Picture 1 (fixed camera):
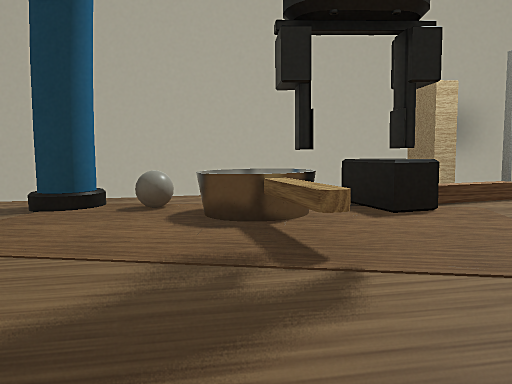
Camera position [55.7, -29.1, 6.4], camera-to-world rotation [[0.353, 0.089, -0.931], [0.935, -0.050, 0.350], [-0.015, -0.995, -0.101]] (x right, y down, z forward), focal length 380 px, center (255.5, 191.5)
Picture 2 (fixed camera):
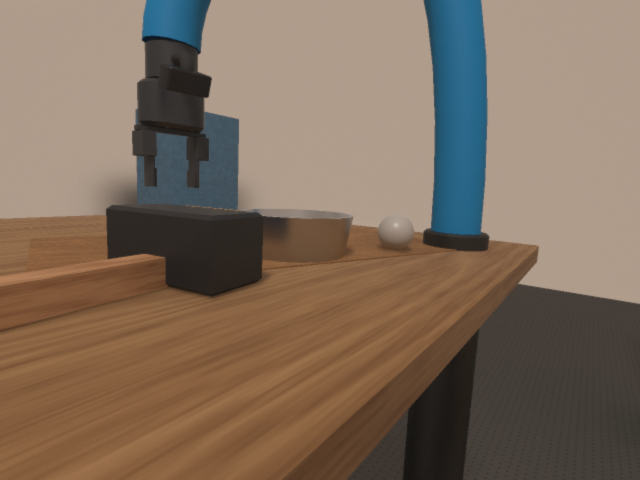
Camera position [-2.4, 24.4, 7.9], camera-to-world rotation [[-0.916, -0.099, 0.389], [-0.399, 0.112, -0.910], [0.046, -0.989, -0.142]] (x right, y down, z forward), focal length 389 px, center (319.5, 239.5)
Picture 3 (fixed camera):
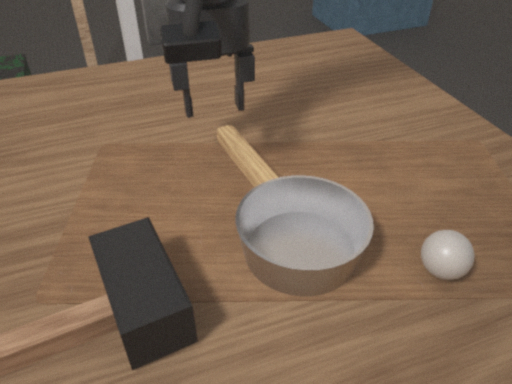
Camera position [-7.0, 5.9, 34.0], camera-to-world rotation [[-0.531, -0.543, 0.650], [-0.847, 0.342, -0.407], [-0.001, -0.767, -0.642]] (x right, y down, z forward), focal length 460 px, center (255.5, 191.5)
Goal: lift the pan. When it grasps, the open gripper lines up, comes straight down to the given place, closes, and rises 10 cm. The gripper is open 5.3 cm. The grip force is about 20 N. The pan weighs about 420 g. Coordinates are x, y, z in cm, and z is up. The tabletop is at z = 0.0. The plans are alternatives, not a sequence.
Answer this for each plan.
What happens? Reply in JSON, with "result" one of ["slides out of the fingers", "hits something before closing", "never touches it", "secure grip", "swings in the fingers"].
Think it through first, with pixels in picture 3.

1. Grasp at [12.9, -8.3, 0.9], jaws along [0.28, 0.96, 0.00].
Open fingertips: [243, 310] and [301, 296]
Their height above the table: 0.9 cm
Way in: a finger hits the pan at [304, 269].
Answer: {"result": "hits something before closing"}

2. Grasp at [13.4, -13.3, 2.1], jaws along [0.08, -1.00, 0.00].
Open fingertips: [293, 280] and [337, 253]
Their height above the table: 2.1 cm
Way in: a finger hits the pan at [300, 269].
Answer: {"result": "hits something before closing"}
